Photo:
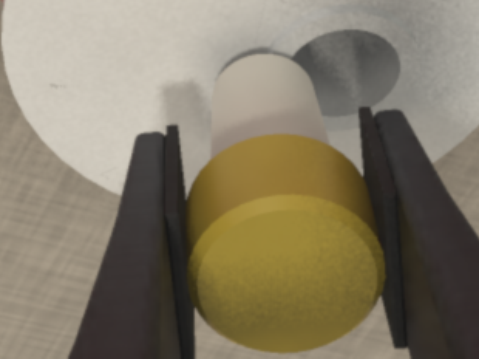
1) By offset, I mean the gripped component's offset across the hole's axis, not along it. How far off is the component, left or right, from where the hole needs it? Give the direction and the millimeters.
10 mm left

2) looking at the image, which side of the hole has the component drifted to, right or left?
left

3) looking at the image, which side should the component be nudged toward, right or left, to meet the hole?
right

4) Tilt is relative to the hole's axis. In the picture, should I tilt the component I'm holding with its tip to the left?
Yes

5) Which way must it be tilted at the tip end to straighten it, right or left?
left

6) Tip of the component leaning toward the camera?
No

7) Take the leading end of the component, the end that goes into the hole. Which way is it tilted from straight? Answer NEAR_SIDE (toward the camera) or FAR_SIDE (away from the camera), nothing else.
FAR_SIDE
